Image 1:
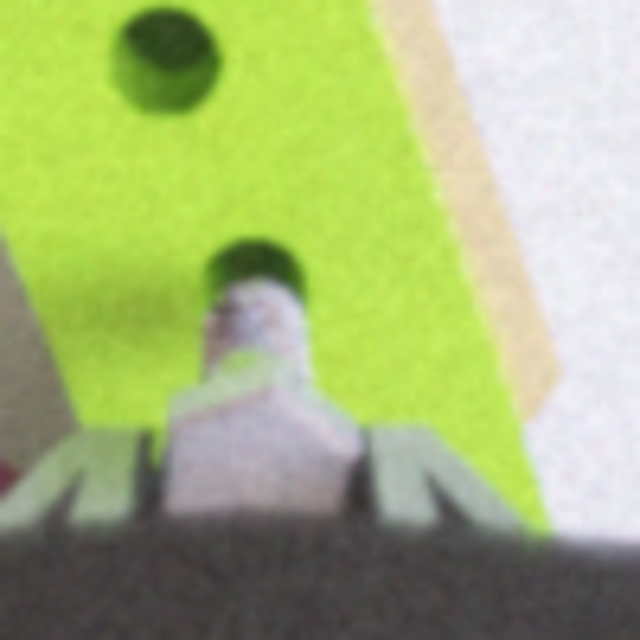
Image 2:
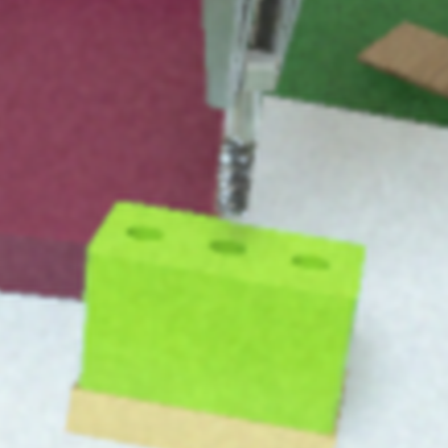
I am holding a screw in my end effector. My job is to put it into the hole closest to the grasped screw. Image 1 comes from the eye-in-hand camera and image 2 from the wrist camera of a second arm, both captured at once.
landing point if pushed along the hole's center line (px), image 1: [253, 295]
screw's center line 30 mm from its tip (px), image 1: [255, 465]
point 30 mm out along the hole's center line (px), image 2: [244, 121]
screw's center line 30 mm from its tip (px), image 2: [247, 78]
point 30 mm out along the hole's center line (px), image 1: [253, 411]
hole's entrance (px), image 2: [227, 247]
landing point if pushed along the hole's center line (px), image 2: [226, 247]
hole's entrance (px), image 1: [253, 290]
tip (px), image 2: [231, 209]
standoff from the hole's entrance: 9 mm
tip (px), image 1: [253, 329]
